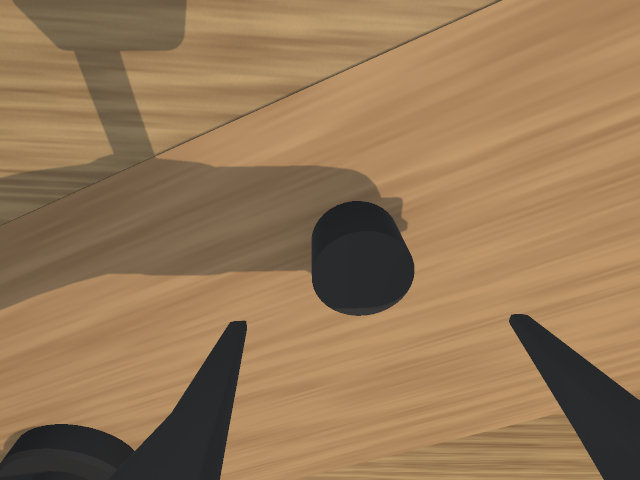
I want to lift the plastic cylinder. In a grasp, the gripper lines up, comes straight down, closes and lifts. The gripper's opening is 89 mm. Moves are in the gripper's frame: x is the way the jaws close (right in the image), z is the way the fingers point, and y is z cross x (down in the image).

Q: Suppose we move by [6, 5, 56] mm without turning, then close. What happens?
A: It's held firmly, and lifts cleanly.
